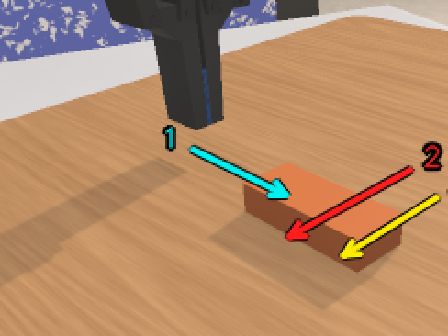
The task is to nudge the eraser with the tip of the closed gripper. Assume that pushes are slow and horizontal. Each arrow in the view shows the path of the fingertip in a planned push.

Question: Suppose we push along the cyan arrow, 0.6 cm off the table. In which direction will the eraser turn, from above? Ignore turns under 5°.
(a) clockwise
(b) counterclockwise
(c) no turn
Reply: c
